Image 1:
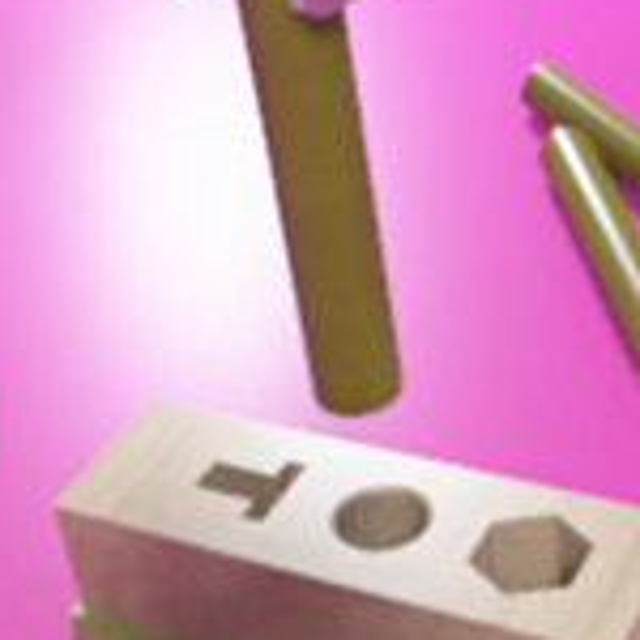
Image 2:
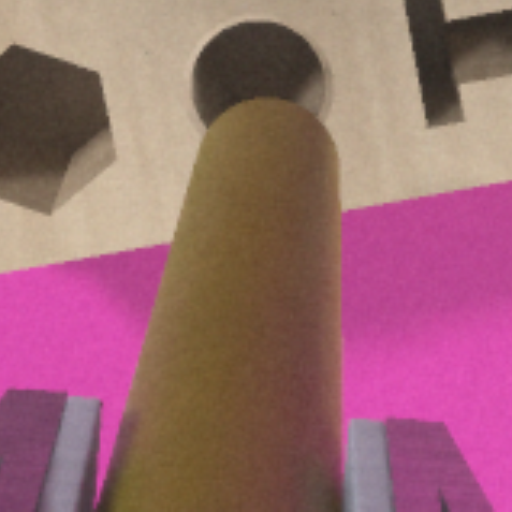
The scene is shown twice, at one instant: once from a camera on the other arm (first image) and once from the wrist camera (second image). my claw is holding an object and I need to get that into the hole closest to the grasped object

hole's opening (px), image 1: (381, 517)
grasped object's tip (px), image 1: (358, 387)
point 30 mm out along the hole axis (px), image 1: (361, 371)
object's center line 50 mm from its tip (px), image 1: (310, 115)
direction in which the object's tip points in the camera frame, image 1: [0.16, 0.77, 0.62]
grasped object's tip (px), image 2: (267, 169)
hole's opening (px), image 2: (257, 88)
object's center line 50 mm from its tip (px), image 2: (240, 368)
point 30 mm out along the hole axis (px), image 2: (251, 180)
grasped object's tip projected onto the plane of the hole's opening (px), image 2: (271, 91)
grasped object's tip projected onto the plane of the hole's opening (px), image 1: (375, 513)
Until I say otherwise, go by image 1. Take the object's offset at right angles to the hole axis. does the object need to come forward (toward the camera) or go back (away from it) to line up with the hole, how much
forward, 1.3 mm
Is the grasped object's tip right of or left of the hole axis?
left
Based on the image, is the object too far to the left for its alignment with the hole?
Yes
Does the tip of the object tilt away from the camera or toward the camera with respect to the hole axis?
away
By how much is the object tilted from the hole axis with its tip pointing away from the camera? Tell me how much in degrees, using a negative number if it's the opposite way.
4
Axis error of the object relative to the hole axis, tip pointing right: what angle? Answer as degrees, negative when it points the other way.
1
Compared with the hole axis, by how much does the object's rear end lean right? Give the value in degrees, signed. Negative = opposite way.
-1
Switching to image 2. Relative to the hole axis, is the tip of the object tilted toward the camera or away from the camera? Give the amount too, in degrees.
away, 4°
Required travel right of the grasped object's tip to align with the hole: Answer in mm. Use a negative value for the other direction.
-1.6
